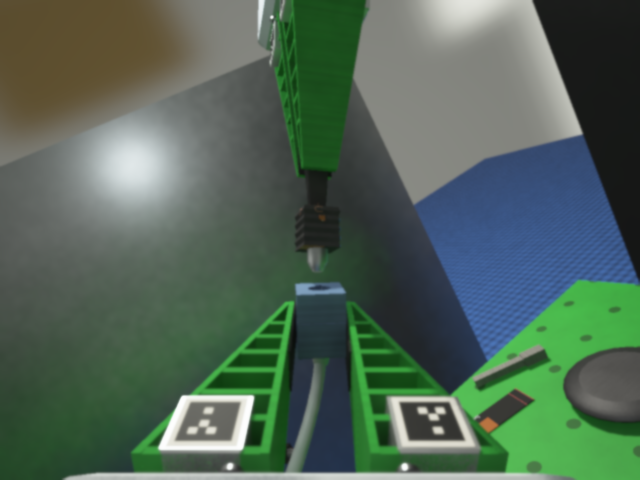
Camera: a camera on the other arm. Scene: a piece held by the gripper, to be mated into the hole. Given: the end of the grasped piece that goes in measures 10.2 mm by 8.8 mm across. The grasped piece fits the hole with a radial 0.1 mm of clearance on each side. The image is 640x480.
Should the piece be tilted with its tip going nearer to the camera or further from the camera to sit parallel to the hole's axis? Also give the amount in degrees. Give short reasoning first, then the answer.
If it were straight, the piece would be seen about 81° from end-on
It's seen about 99° from end-on
Its back end leans 99 - 81 = 18° further from the camera, so its tip points nearer to the camera
Answer: 18° further
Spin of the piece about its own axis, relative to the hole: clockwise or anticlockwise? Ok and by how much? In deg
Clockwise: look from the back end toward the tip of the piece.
14° anticlockwise
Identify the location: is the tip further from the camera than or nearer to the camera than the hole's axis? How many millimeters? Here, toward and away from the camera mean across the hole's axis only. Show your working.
Tip at (317, 271), hole at (319, 288)
Gap along the axis ≈ 2.7 mm
Pushed straight in, it lands at (317, 277)
Its miss has a component of 10.4 px further from the camera
Scale that way ≈ 0.46 px/mm
Offset = 10.4 / 0.46 = 22.6 mm
Answer: 22.6 mm further
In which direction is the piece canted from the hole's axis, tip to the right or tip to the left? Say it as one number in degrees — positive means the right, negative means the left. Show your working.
Tip at (317, 271)
30 mm back along its center line: (316, 205)
If it were straight, that would be at (316, 202)
The difference has a component of 0.5 px to the right
At about 2.27 px/mm, that's 0.5 / 2.27 = 0.2 mm
Its back end leans asin(0.2 / 30) = 0° that way
Answer: 0
